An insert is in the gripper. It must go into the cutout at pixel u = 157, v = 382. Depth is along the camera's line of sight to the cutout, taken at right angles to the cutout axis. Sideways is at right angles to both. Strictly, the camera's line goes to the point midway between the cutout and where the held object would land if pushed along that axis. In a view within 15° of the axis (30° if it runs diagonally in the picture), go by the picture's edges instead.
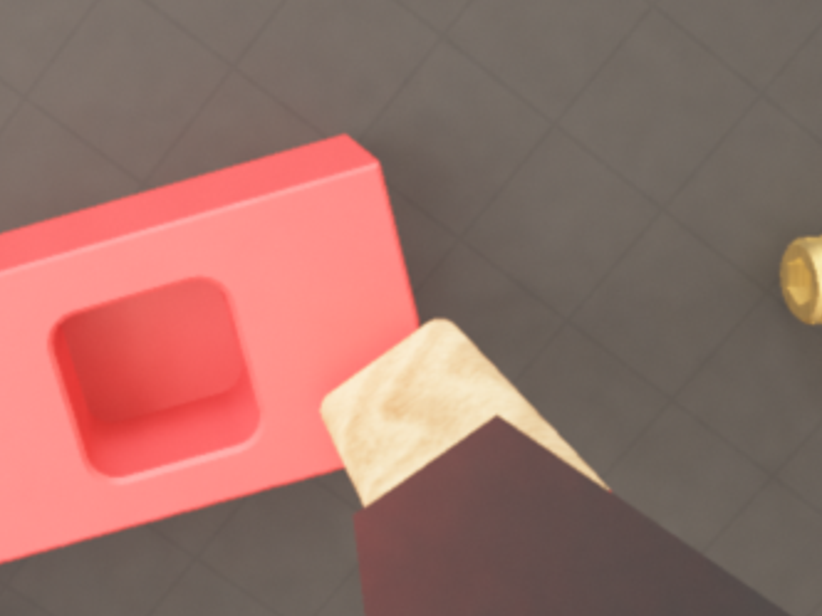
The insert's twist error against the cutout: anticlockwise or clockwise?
The twist error is anticlockwise.
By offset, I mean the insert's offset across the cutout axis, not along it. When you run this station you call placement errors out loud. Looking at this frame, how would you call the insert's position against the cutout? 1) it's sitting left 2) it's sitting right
2
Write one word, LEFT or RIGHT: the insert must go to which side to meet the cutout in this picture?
LEFT
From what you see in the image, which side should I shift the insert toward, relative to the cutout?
The left
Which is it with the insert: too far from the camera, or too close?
Too far from the camera, 18.7 mm.
